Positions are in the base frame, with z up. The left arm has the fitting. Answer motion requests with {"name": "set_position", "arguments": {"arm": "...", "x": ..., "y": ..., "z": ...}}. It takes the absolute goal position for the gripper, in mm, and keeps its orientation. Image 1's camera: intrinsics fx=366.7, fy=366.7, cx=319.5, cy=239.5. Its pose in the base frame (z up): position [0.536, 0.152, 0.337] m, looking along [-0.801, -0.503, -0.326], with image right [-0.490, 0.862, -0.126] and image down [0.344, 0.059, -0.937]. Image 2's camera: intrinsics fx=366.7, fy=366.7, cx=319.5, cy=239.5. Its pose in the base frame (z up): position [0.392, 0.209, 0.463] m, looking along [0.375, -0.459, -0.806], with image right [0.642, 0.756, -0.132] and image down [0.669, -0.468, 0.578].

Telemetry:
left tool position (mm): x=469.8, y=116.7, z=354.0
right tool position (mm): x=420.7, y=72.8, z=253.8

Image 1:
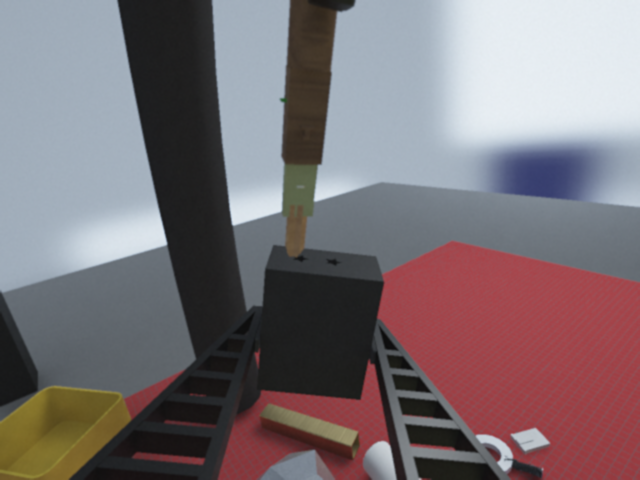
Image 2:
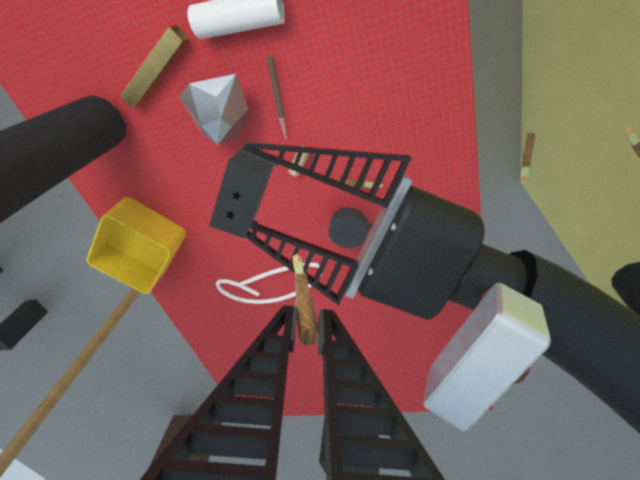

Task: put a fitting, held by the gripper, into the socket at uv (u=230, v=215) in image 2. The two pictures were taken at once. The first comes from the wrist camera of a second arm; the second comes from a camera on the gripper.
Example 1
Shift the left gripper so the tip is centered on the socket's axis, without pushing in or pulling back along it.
{"name": "set_position", "arguments": {"arm": "left", "x": 431.2, "y": 96.4, "z": 355.5}}
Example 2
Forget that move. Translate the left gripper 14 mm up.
{"name": "set_position", "arguments": {"arm": "left", "x": 469.8, "y": 116.7, "z": 368.0}}
